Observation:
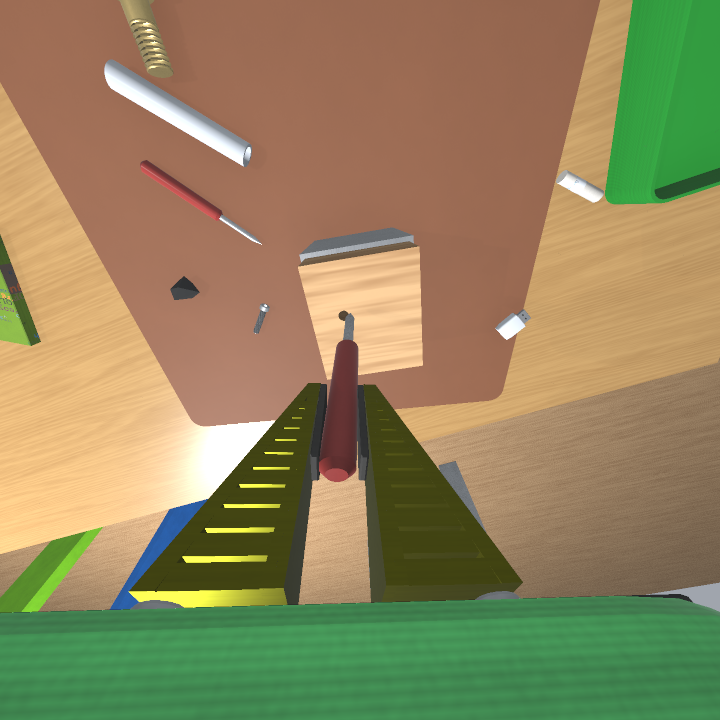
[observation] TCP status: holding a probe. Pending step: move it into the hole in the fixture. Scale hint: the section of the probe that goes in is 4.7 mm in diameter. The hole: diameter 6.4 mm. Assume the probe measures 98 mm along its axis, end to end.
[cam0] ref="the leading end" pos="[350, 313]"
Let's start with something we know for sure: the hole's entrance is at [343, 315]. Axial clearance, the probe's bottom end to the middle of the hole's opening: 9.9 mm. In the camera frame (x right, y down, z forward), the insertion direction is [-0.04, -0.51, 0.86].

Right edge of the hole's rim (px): [349, 315]
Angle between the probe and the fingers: 4°
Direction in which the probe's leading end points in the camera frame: [0.00, -0.57, 0.82]
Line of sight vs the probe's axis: 23°
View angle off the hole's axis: 20°
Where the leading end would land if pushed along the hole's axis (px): [350, 307]
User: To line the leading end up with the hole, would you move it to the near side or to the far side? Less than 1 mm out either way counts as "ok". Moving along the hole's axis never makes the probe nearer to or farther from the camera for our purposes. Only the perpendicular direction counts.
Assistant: Far side
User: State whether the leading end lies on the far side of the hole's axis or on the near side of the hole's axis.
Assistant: Near side
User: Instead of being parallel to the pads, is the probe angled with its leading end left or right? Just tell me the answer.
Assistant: Right
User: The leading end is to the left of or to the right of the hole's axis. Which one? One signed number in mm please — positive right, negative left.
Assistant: 3.8
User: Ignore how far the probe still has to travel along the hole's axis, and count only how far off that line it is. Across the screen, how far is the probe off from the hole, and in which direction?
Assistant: 3.8 mm to the right
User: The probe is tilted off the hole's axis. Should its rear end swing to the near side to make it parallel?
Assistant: Yes
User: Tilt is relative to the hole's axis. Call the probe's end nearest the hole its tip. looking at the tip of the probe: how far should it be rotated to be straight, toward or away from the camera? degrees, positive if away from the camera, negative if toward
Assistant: +4°
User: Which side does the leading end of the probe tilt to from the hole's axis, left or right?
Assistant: Right
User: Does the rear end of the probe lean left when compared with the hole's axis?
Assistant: Yes
